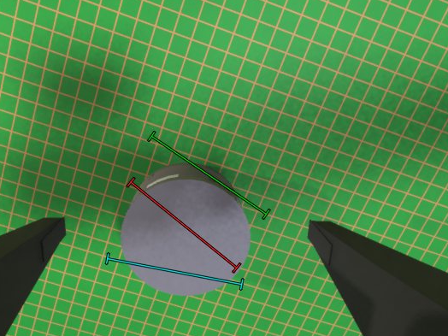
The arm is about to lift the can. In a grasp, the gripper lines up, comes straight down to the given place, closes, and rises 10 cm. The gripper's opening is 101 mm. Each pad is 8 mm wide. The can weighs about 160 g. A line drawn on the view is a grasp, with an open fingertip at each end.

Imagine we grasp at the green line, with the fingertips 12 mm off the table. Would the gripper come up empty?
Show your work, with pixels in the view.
Open fingertips: [151, 136] and [266, 214]
Way in: clear.
The fingers overlap it by 23 mm from their tips.
They meet a corner or a slope.
That's too steep for friction to hold.
Answer: Yes.
